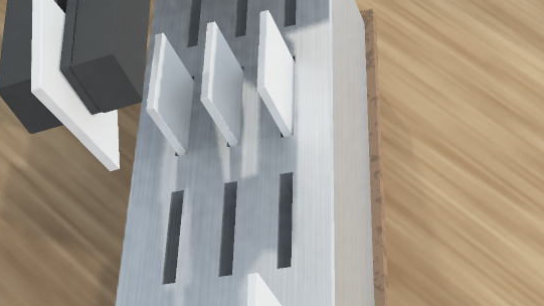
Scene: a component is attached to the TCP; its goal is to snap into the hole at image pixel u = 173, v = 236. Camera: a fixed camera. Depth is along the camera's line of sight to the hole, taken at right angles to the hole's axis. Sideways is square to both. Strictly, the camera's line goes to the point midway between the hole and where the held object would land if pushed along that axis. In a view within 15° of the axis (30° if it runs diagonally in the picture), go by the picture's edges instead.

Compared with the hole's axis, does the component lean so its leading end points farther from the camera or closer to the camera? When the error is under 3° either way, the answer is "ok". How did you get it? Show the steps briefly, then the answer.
Leading end at (113, 121)
30 mm back along its center line: (41, 42)
If it were straight, that would be at (43, 30)
The difference has a component of 7.7 px closer to the camera
At about 3.35 px/mm, that's 7.7 / 3.35 = 2.3 mm
Its rear end leans asin(2.3 / 30) = 4° that way, so its leading end points farther from the camera
=> farther
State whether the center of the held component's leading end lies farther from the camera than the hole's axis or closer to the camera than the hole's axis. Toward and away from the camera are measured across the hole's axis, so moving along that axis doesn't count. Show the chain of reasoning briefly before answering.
Leading end at (113, 121), hole at (173, 236)
Gap along the axis ≈ 41.1 mm
Pushed straight in, it lands at (188, 219)
Its miss has a component of 3.1 px farther from the camera
Scale that way ≈ 3.27 px/mm
Offset = 3.1 / 3.27 = 0.9 mm
=> farther
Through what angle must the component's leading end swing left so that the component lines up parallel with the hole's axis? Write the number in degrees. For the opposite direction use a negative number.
3
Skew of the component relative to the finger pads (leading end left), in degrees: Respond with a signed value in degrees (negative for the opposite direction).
-1
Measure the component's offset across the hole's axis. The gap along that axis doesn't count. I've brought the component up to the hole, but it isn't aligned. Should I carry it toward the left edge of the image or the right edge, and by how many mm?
The left edge, 5.3 mm
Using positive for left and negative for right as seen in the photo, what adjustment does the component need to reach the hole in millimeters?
+5.3 mm
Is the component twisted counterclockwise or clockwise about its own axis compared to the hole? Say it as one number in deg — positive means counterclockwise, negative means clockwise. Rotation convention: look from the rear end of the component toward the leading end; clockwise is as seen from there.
7
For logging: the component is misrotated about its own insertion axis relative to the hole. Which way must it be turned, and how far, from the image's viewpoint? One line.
clockwise 7 degrees
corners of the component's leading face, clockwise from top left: (107, 77), (116, 74), (120, 169), (110, 171)
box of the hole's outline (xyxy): [161, 190, 183, 284]
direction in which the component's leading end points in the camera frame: [0.35, 0.50, 0.79]
